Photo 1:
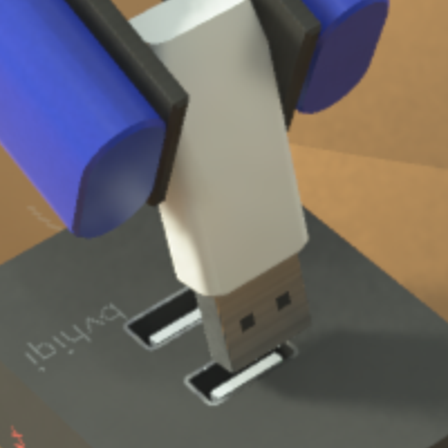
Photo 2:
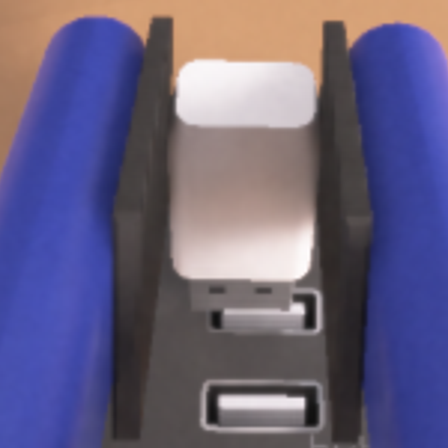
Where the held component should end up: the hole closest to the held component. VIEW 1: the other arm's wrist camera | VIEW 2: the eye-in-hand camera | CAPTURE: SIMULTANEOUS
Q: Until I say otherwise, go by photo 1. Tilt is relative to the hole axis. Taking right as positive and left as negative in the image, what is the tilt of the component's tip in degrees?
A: 6.2°

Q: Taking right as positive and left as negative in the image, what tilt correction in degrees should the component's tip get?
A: -6.2°

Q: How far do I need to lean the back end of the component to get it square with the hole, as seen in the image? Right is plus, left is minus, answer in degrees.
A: 6.2°

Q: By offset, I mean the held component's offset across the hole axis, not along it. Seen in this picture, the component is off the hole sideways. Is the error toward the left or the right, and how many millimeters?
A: Toward the right, 3 mm

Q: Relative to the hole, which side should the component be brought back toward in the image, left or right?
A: Left

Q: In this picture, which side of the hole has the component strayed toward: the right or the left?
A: It has strayed toward the right.

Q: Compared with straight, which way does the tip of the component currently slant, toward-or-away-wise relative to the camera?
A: Toward the camera

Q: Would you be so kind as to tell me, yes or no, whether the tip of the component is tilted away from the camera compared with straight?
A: No

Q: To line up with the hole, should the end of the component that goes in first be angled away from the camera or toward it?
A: away

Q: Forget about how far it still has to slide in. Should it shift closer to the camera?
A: Yes

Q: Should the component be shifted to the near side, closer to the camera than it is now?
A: Yes
